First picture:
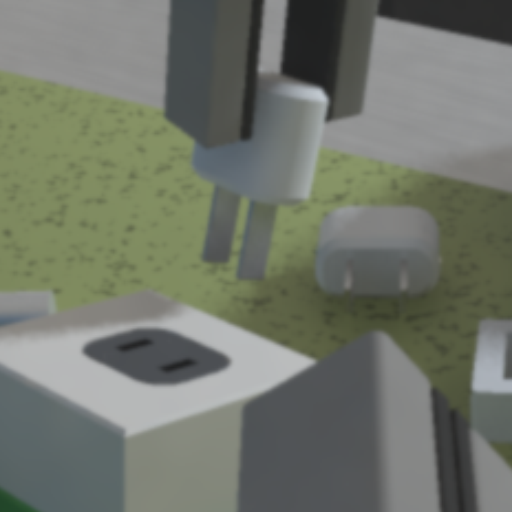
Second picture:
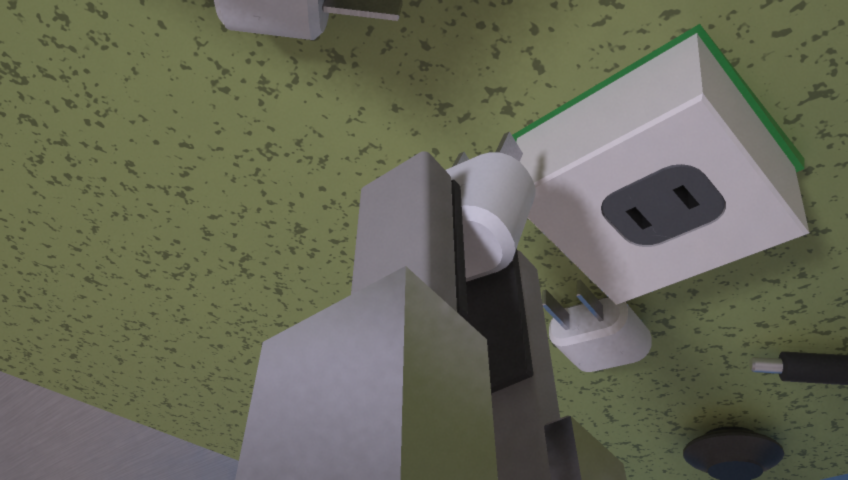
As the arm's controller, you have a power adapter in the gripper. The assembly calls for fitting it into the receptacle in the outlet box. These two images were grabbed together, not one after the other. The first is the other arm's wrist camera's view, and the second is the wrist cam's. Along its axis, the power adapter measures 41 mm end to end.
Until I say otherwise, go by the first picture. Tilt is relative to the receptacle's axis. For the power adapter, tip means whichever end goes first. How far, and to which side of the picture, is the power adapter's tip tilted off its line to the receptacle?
8.7° to the left
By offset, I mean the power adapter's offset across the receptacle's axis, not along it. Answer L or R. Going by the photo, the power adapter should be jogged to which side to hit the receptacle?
L
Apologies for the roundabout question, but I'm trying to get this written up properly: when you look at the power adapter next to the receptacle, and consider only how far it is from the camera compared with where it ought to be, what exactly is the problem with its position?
It's too far from the camera
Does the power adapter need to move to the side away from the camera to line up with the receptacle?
No
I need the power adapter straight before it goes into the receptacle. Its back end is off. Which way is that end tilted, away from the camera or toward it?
Away from the camera.
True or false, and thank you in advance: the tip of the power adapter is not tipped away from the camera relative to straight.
True
